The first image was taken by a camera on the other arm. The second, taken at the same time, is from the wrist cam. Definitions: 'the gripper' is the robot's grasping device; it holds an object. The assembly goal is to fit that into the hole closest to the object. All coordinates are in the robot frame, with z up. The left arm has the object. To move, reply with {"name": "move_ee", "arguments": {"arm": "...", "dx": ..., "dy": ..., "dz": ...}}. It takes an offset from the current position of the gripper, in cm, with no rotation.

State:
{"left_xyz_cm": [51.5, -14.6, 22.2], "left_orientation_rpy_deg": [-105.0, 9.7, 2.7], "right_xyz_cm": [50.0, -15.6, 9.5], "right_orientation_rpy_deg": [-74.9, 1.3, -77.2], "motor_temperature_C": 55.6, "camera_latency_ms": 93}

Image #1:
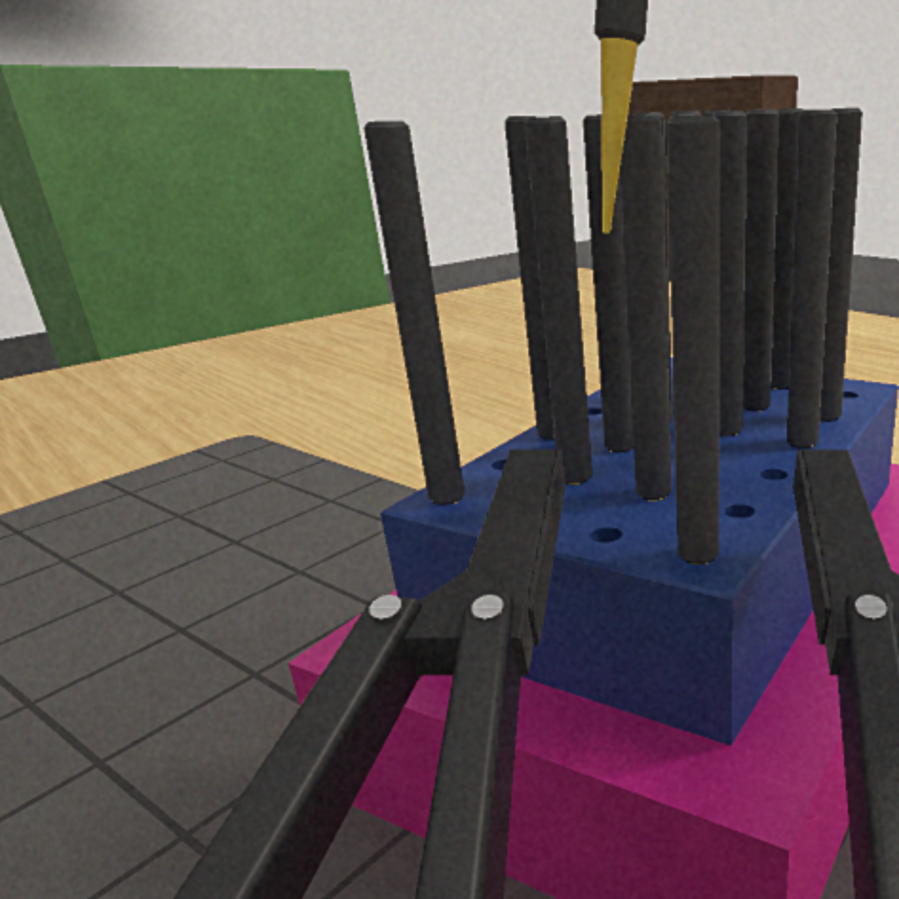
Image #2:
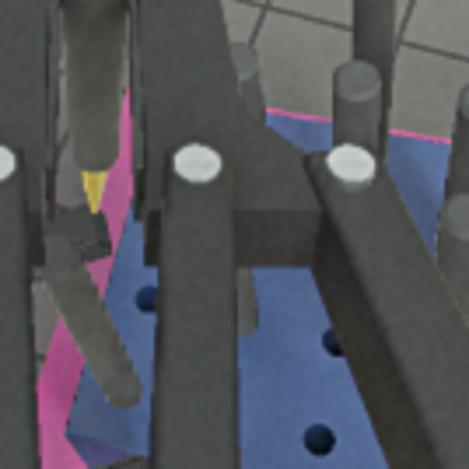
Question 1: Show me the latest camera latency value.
93 ms
